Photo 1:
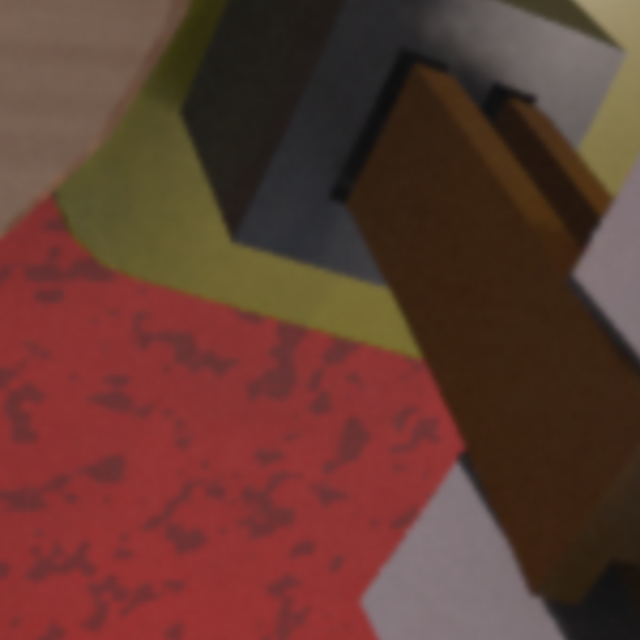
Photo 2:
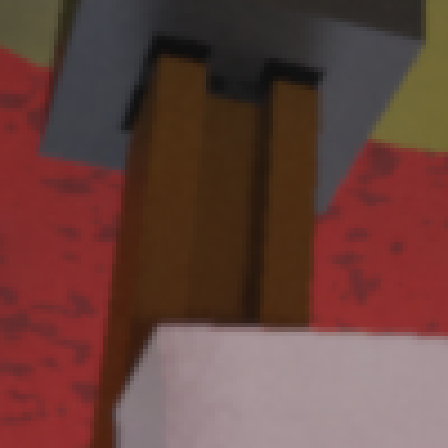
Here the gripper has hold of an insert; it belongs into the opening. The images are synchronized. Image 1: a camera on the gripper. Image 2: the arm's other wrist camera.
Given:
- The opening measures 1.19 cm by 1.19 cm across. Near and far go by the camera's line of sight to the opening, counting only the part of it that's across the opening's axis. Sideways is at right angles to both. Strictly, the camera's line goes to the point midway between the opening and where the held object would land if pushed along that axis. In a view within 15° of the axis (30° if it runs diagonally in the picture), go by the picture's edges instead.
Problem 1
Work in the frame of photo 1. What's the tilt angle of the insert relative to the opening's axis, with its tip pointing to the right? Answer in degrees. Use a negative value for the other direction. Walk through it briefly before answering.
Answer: Tip at (445, 158)
30 mm back along its center line: (621, 440)
If it were straight, that would be at (621, 439)
The difference has a component of 0.8 px to the left
At about 19.05 px/mm, that's 0.8 / 19.05 = 0.0 mm
Its tail end leans asin(0.0 / 30) = 0° that way
Answer: 0
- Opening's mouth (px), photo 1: (434, 148)
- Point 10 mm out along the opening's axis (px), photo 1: (484, 224)
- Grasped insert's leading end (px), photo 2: (221, 118)
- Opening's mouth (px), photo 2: (219, 101)
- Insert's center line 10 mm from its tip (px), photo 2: (210, 241)
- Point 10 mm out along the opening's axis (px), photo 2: (208, 222)
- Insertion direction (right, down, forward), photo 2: [0.16, -0.90, 0.39]
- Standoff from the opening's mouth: 1.6 mm
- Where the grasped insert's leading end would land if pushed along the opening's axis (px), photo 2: (222, 100)
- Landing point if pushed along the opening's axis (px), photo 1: (438, 146)
